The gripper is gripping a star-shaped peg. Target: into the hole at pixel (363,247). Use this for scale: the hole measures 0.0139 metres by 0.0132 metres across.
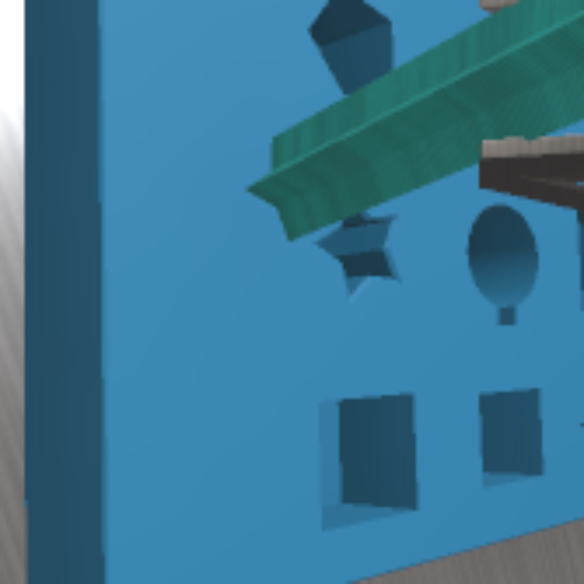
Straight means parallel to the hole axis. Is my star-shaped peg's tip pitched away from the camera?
Yes.
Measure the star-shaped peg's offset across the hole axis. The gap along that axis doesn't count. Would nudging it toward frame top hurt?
Yes
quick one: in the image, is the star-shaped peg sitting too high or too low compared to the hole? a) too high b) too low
a
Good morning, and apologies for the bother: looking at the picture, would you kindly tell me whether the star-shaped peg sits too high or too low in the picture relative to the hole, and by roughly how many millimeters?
Too high, by 8.7 mm
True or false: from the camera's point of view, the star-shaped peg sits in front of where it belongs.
True
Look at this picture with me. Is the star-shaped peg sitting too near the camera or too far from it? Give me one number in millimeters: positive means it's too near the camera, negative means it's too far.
+16.2 mm
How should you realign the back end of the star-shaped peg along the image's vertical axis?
Tilt it down
